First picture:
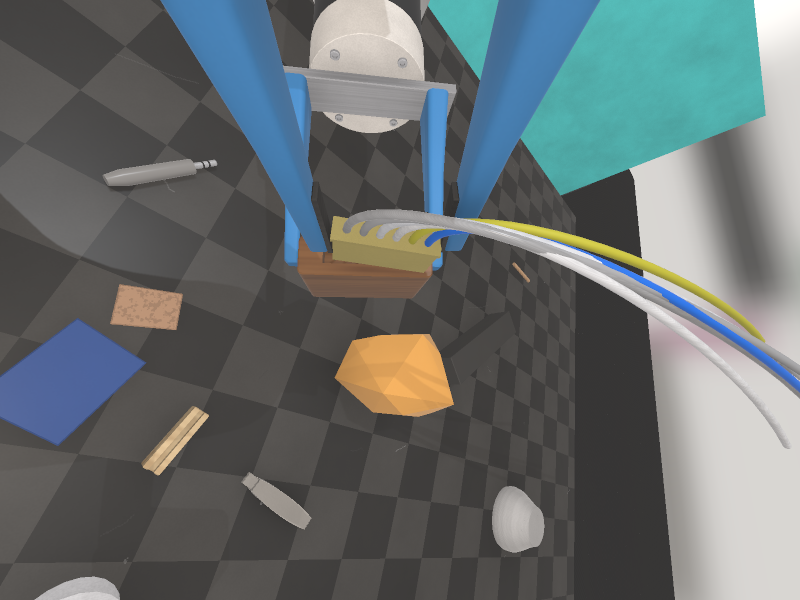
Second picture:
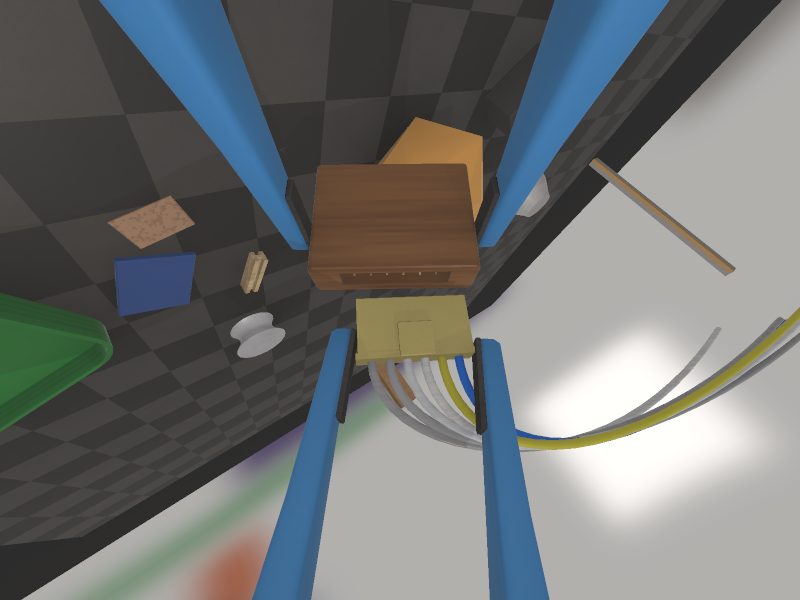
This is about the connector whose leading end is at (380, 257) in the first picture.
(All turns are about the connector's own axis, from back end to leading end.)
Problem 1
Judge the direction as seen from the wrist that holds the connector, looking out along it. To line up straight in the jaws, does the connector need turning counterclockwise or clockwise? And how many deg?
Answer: 6 degrees counterclockwise
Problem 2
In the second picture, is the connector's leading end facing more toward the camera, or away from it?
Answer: away
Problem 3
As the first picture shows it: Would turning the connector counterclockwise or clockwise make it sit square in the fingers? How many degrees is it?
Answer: 6 degrees counterclockwise
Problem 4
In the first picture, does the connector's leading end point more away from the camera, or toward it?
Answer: away
